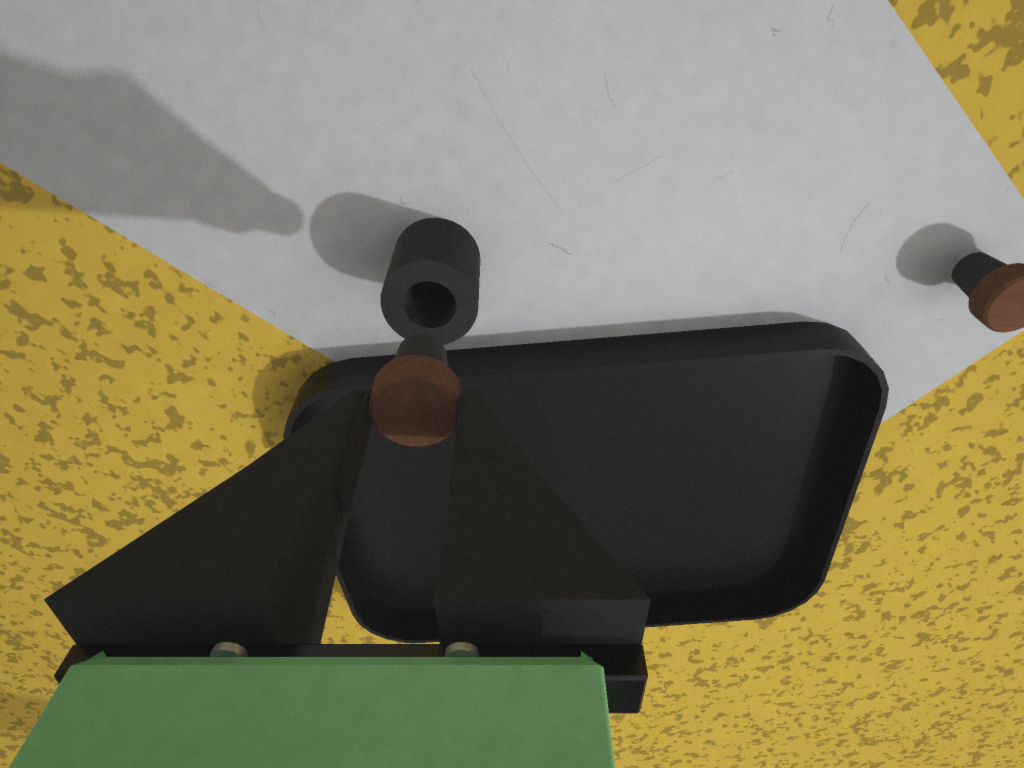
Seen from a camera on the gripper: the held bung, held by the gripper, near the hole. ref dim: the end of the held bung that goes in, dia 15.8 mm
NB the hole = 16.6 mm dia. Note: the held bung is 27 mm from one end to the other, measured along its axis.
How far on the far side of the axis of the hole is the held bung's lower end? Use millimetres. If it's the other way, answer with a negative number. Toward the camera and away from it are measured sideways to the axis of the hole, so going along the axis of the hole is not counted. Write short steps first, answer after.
Tip at (422, 354), hole at (429, 305)
Gap along the axis ≈ 27.4 mm
Pushed straight in, it lands at (430, 305)
Its miss has a component of 0.1 px away from the camera
Scale that way ≈ 2.8 px/mm
Offset = 0.1 / 2.8 = 0.0 mm
Answer: 0.0
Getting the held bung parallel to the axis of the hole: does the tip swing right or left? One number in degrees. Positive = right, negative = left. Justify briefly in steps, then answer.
Tip at (422, 354)
20 mm back along its center line: (416, 396)
If it were straight, that would be at (414, 399)
The difference has a component of 1.8 px right
At about 4.04 px/mm, that's 1.8 / 4.04 = 0.4 mm
Its back end leans asin(0.4 / 20) = 1° that way, so its tip points left
Answer: 1
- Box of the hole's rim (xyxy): [402, 281, 456, 327]
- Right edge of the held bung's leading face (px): (446, 358)
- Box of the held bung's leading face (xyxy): [397, 333, 446, 374]
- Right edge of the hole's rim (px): (455, 310)
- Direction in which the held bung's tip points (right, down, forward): [-0.06, -0.57, 0.82]
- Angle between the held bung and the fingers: 4°
